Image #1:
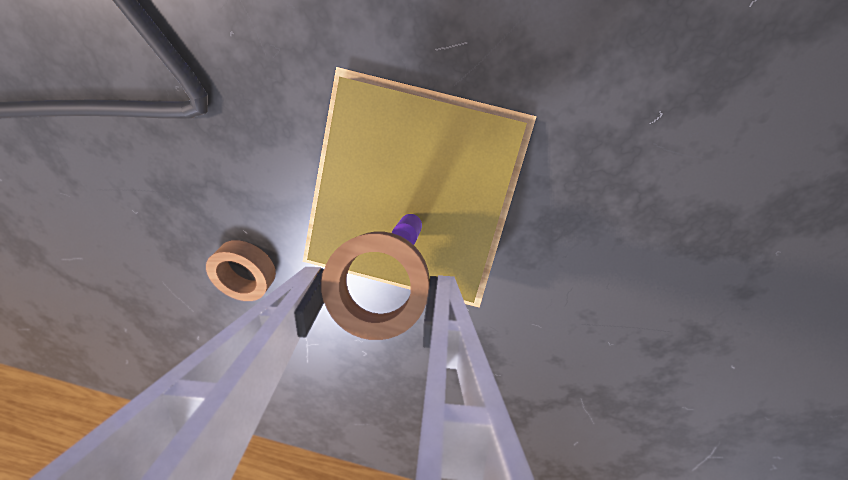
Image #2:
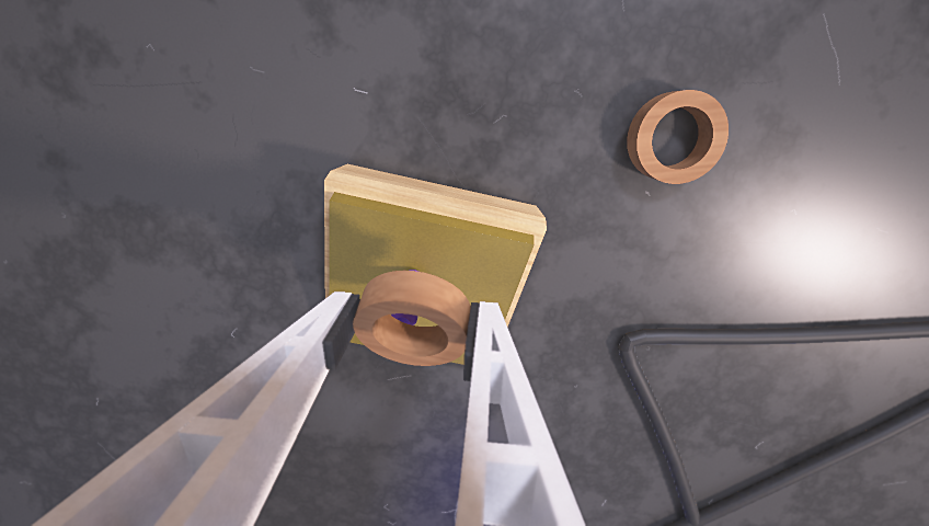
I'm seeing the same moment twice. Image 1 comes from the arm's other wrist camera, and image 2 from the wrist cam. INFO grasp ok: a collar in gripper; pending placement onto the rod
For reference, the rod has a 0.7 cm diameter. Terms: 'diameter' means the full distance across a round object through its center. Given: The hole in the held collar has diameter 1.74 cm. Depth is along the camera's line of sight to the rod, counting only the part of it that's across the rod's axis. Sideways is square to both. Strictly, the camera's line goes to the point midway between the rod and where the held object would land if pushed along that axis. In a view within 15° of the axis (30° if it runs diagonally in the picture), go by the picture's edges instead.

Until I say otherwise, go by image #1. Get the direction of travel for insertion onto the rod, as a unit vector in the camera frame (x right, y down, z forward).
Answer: [0.08, -0.23, 0.97]
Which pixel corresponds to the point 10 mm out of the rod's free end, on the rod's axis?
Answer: (397, 246)
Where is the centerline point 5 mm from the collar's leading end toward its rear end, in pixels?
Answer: (377, 284)
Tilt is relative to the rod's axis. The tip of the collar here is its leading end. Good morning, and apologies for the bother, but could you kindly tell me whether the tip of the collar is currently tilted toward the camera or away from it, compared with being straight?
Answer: Away
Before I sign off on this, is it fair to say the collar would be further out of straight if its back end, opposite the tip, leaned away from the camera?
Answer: No
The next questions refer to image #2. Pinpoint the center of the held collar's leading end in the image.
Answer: (417, 305)
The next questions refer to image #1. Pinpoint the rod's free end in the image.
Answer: (403, 237)
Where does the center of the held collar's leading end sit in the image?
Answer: (380, 280)
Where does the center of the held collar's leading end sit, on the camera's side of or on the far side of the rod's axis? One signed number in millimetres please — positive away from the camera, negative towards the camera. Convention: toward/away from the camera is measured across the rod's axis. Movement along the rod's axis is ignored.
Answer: 12.2
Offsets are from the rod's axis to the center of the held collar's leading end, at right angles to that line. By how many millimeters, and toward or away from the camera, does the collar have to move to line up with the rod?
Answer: 12.2 mm toward the camera.
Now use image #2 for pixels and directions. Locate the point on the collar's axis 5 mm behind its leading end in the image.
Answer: (413, 323)
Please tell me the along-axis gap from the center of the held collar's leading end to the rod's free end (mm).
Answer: 4.3 mm
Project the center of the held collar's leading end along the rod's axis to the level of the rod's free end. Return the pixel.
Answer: (420, 293)
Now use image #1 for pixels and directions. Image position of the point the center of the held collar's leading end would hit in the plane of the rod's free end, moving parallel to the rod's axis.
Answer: (382, 275)
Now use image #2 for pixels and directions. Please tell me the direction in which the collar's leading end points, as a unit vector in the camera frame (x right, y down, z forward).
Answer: [0.12, -0.74, 0.66]
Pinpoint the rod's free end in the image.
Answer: (402, 322)
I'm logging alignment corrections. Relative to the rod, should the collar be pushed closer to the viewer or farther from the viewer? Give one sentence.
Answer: It should be pushed farther from the viewer.
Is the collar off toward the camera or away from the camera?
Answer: toward the camera
